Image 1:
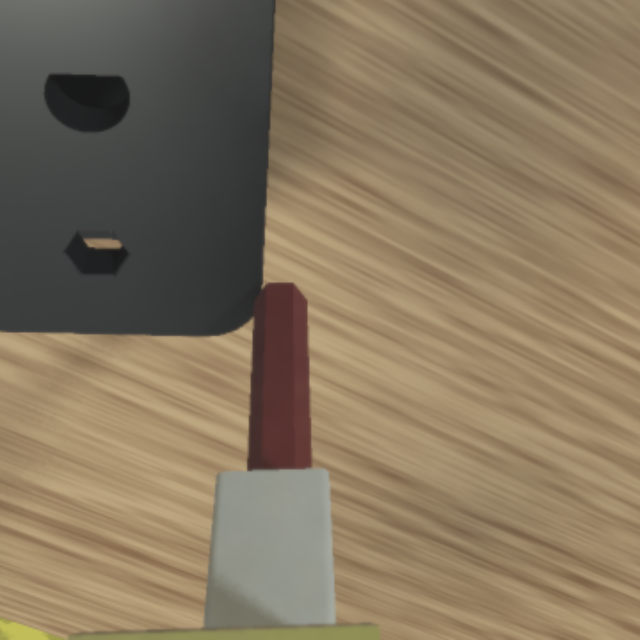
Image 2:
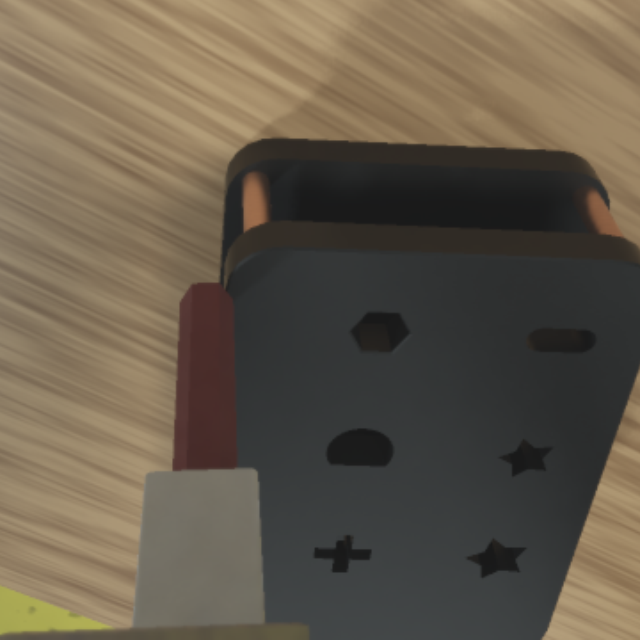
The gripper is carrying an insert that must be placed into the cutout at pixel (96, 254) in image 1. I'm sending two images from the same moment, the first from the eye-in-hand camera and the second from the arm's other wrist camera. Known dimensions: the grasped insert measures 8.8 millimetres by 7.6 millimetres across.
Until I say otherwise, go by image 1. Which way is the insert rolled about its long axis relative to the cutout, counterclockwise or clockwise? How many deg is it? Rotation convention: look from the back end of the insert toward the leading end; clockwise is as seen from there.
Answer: 5 degrees counterclockwise
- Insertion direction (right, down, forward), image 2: [0.00, -0.49, 0.87]
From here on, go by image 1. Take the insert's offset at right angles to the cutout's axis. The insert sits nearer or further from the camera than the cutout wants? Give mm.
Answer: Further, 4 mm.
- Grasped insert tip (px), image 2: (206, 300)
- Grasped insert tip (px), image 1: (280, 300)
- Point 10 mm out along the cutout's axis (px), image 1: (86, 295)
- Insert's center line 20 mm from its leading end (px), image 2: (205, 390)
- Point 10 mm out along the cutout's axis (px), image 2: (388, 376)
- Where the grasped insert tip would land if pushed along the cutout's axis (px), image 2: (206, 294)
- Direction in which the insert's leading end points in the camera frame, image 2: [-0.01, -0.49, 0.87]
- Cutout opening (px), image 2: (380, 333)
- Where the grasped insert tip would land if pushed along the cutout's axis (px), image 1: (280, 293)
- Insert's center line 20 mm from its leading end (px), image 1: (280, 390)
